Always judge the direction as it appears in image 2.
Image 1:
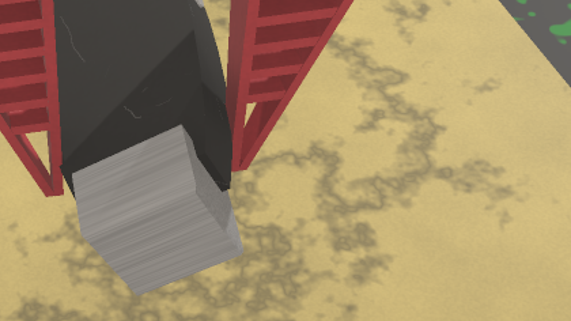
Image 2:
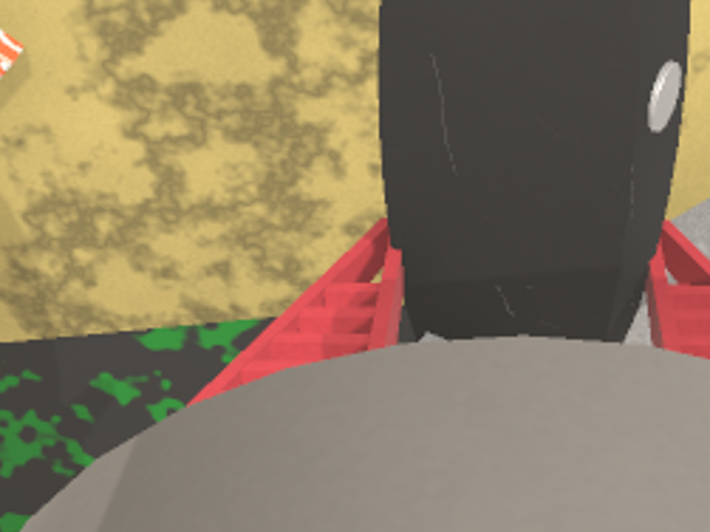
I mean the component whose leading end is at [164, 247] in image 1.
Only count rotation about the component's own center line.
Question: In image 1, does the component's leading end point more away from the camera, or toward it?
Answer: Toward
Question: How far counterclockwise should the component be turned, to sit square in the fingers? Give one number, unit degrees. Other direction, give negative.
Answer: +27
